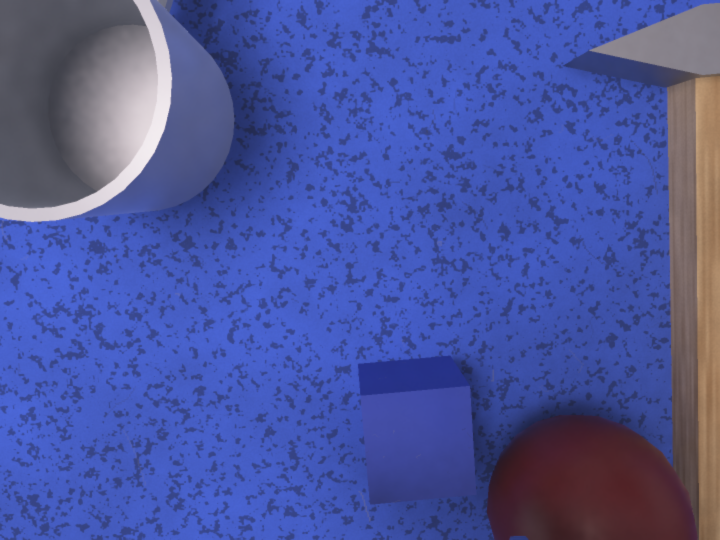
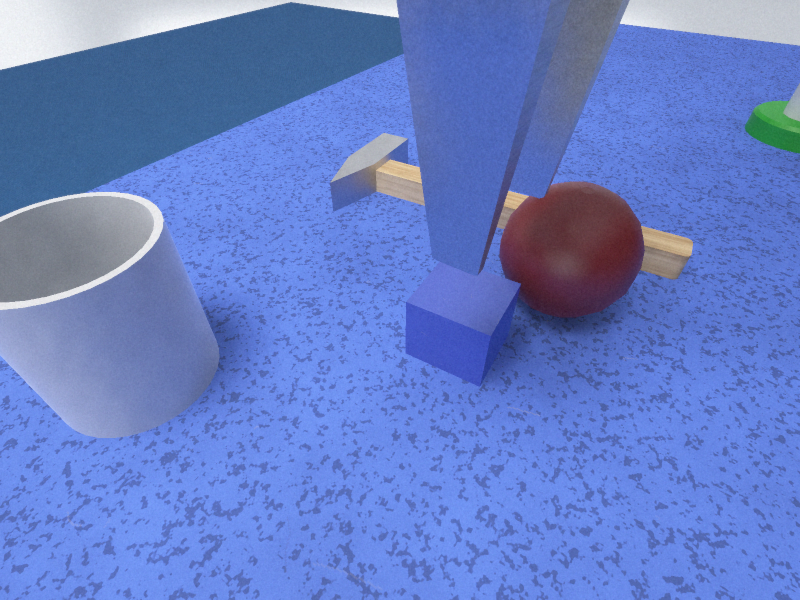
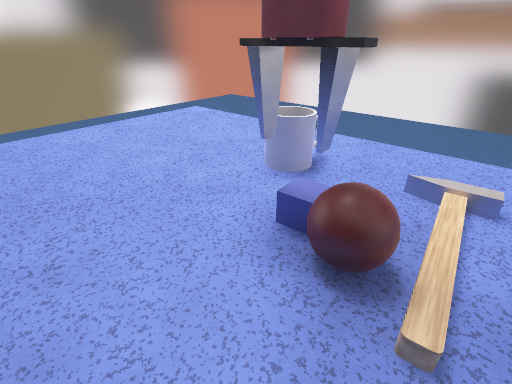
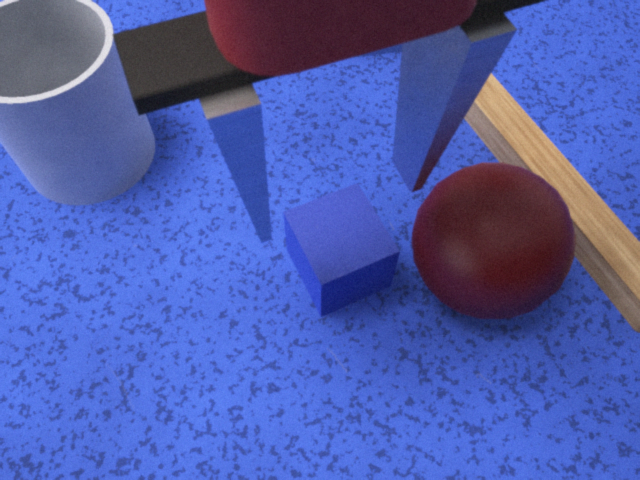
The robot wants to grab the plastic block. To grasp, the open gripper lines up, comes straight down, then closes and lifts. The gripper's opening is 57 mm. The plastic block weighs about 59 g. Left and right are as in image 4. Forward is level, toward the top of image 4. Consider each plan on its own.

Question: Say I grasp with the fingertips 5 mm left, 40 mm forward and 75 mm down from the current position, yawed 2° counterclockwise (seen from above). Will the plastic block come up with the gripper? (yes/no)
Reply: yes

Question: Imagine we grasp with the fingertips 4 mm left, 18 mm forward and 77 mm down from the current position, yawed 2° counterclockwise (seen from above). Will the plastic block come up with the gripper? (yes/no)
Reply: yes

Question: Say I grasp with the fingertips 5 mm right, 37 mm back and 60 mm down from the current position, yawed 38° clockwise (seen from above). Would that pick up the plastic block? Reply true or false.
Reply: false

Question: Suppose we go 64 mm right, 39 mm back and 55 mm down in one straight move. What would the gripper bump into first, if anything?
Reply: The ball

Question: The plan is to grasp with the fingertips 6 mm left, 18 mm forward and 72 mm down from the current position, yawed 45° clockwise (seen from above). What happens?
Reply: A finger hits the plastic block on the way in.

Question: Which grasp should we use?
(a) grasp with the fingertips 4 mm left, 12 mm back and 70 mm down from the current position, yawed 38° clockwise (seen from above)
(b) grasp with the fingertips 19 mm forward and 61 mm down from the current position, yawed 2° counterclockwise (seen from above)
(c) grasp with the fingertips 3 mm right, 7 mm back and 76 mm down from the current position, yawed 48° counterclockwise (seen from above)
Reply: (b)

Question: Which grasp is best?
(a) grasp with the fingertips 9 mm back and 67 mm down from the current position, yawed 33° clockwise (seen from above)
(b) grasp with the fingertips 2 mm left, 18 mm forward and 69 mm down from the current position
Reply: (b)

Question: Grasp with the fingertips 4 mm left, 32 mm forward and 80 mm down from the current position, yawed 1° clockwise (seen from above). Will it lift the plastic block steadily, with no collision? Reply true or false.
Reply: true

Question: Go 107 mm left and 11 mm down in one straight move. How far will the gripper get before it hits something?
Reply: All the way
